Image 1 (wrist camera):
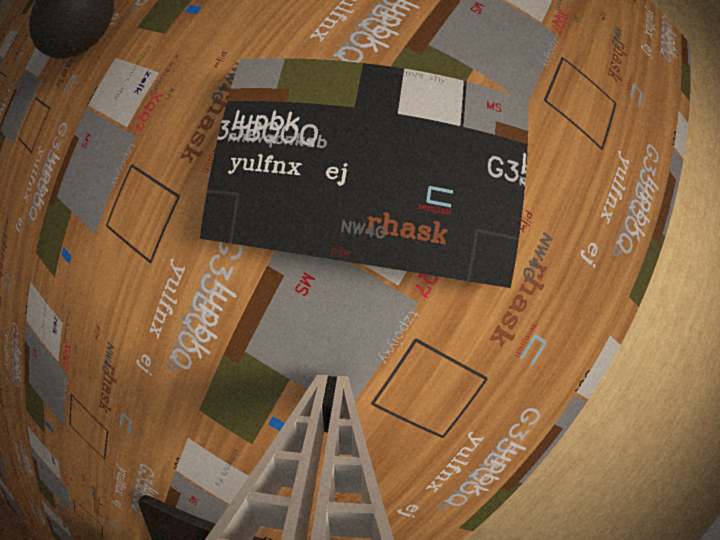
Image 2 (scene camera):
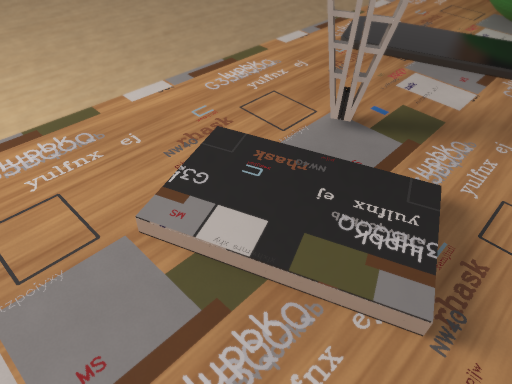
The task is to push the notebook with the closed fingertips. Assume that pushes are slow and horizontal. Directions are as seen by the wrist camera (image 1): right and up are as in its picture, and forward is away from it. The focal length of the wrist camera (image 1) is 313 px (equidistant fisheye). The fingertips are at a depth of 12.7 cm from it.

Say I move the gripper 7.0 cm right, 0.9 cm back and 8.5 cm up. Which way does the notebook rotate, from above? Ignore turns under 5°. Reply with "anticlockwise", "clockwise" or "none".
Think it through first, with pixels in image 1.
The push goes from [333, 389] to [500, 188].
In image 1, it goes mostly up.
The center of mass is at [369, 159].
The push's line passes right of the center of mass.
Pushing up, right of the center of mass, turns it counterclockwise.
Answer: anticlockwise

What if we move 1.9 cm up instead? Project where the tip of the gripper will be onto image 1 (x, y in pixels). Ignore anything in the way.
[332, 347]

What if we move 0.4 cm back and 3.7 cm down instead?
[334, 465]
